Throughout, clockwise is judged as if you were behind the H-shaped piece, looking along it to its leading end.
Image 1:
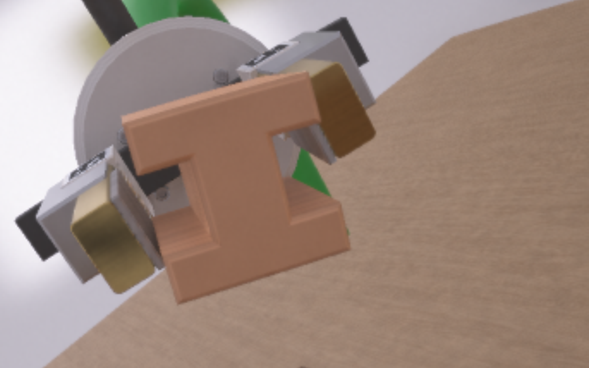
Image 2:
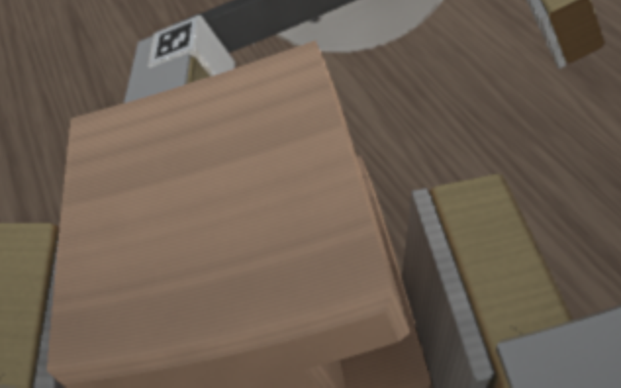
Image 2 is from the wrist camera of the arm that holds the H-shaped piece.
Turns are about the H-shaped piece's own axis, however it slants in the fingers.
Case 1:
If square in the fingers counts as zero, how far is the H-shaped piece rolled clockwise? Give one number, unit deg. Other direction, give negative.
-16
